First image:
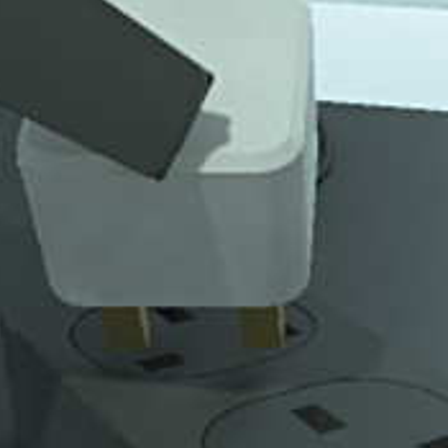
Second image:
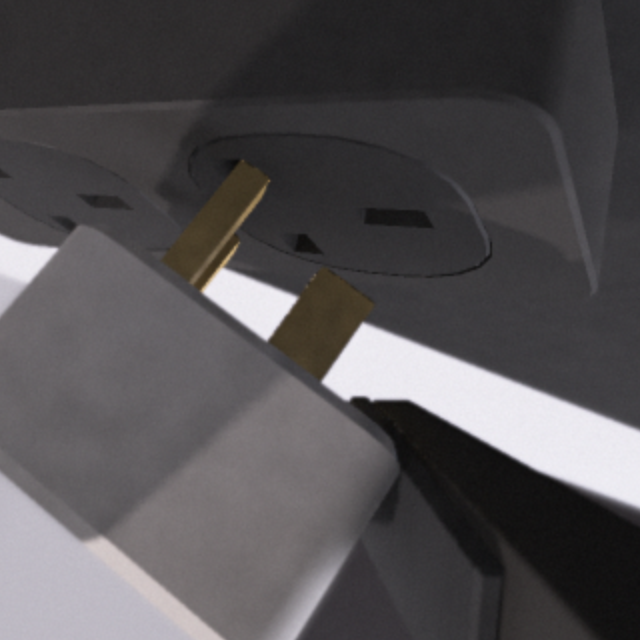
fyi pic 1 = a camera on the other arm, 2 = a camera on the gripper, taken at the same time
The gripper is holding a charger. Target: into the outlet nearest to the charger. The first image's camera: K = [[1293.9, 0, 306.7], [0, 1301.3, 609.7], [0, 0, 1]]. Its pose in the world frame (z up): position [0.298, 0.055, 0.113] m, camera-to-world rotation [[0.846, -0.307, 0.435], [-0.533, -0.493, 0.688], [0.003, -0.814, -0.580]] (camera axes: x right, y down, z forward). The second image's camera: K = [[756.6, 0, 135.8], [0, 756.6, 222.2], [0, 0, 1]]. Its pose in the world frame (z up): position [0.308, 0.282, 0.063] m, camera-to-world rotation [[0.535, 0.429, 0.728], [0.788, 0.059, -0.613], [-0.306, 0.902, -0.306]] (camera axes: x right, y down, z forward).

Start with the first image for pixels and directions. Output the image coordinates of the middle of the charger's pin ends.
[201, 302]
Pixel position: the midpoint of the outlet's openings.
[193, 327]
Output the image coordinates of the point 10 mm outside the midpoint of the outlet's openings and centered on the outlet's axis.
[190, 271]
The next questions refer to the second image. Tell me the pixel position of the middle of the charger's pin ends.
[298, 252]
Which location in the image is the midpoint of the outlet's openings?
[335, 214]
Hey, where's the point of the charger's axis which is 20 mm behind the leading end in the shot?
[208, 372]
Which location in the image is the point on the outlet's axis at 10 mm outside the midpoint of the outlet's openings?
[317, 285]
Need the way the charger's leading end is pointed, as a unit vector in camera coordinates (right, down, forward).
[0.62, -0.74, 0.28]
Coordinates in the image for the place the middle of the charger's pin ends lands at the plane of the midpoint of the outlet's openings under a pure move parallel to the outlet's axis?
[308, 212]
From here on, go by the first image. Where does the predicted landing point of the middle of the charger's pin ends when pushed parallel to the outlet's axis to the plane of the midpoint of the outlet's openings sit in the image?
[203, 335]
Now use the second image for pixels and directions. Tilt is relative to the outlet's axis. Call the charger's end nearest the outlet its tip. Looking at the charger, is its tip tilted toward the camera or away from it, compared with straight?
away
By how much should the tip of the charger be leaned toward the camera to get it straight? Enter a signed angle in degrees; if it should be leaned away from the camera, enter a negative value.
5°
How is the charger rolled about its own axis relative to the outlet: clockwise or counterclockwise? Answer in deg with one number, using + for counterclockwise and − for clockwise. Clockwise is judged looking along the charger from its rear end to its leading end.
-35
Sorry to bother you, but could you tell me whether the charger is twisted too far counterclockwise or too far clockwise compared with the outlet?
Clockwise
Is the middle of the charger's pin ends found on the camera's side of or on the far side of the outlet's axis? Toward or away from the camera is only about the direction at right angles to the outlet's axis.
far side
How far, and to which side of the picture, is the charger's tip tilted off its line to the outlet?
20° to the right
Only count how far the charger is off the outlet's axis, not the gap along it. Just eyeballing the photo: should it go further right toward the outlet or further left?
It should go further right.
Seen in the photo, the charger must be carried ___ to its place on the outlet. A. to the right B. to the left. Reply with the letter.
A
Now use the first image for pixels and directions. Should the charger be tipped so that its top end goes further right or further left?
right
